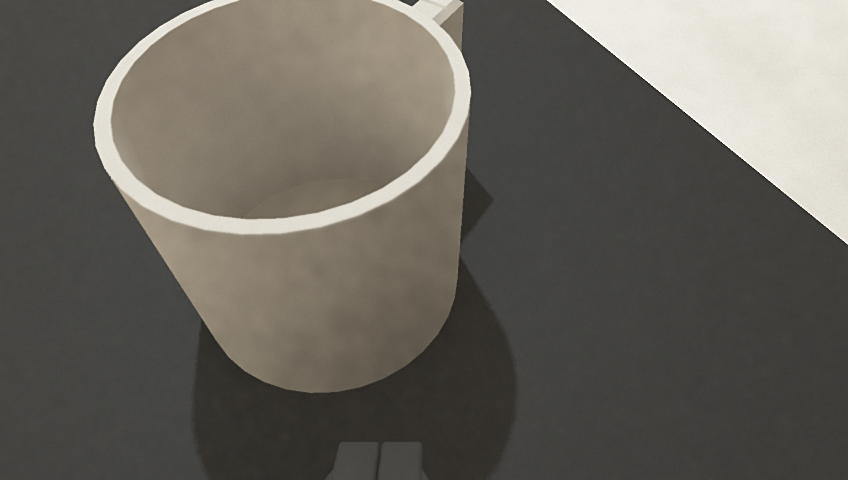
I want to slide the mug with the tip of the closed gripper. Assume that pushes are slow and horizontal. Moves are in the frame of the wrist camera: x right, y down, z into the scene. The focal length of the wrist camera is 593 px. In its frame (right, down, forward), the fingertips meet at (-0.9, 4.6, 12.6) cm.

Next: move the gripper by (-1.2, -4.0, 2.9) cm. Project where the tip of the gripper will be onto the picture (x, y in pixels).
(341, 264)

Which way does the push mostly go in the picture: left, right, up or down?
up

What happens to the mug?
It slides along with almost no turn.

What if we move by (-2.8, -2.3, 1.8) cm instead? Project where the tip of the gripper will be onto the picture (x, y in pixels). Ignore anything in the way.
(270, 334)
